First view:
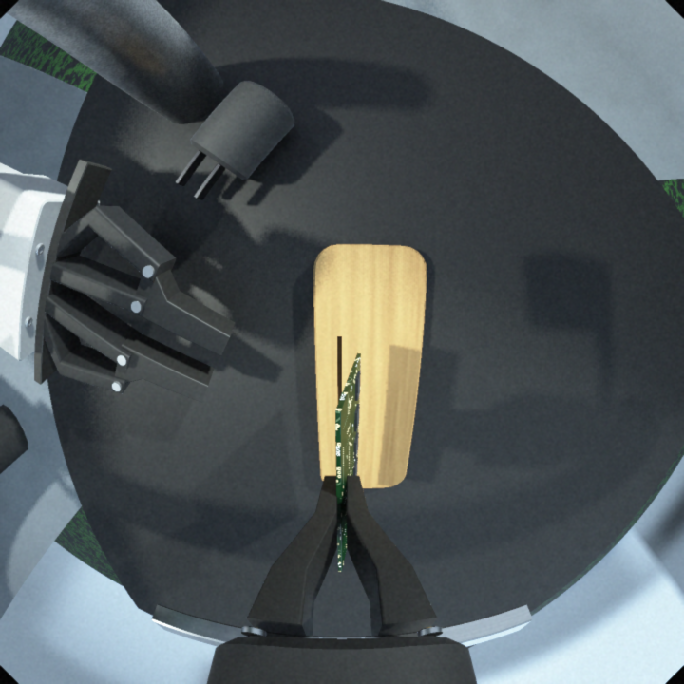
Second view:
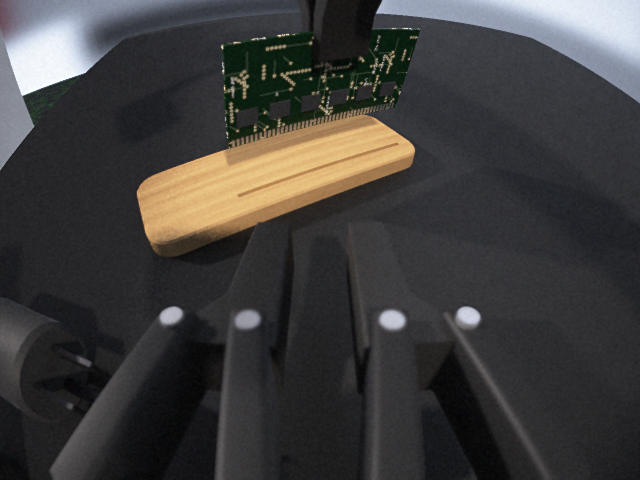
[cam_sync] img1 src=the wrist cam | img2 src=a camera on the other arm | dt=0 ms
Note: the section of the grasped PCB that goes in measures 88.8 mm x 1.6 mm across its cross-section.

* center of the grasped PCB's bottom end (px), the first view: (357, 441)
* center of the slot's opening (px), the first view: (339, 419)
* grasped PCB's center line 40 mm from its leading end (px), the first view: (341, 505)
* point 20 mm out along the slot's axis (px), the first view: (339, 441)
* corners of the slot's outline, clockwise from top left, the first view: (337, 339), (342, 339), (342, 478), (338, 478)
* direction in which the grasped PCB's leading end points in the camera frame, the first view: [0.18, -0.30, 0.94]
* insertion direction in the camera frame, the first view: [0.00, -0.30, 0.96]
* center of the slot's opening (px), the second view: (327, 165)
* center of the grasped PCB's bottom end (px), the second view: (321, 122)
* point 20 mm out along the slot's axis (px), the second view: (329, 127)
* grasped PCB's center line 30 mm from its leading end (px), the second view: (331, 64)
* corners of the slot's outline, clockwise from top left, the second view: (240, 193), (395, 142), (397, 145), (242, 196)
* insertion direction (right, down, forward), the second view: [-0.02, 0.68, 0.73]
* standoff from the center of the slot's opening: 18.5 mm
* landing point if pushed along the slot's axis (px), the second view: (320, 156)
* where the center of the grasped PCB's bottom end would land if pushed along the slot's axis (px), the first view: (355, 420)
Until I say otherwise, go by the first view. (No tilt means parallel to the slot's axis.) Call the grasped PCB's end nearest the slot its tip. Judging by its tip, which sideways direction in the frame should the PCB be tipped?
Left
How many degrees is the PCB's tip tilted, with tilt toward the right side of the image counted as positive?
10°
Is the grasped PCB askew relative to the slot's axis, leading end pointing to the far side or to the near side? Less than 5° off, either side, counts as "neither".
neither
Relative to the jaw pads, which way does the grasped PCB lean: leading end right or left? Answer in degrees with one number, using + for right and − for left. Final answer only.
+10
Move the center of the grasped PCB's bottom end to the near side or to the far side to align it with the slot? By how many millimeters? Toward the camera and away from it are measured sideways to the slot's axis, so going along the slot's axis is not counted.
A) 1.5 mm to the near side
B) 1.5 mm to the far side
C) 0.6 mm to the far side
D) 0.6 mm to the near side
A
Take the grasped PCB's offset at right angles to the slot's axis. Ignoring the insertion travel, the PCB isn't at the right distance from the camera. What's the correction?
Bring it closer to the camera.
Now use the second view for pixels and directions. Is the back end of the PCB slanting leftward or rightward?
It slants rightward.
